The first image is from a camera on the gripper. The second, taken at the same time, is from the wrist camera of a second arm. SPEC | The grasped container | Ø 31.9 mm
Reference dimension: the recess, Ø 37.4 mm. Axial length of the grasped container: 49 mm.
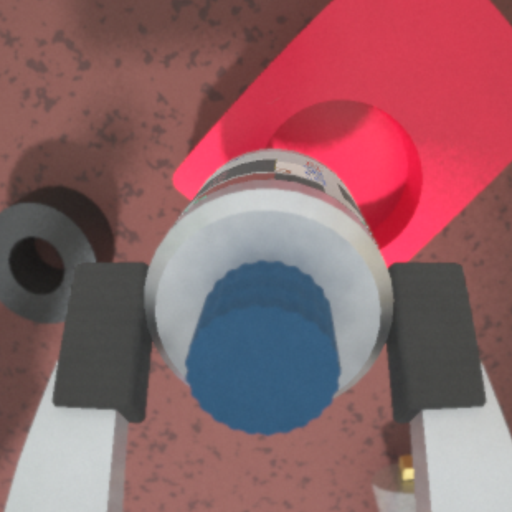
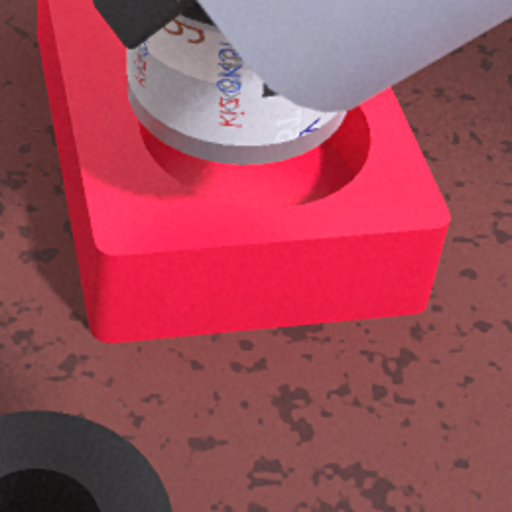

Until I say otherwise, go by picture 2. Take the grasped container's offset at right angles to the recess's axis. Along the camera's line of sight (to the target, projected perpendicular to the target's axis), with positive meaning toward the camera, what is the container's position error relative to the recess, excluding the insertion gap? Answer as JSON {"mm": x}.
{"mm": 15.5}
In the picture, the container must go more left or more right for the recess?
More right
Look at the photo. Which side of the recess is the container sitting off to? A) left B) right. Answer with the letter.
A
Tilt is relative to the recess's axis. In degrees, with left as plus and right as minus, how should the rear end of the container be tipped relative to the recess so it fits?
-3°
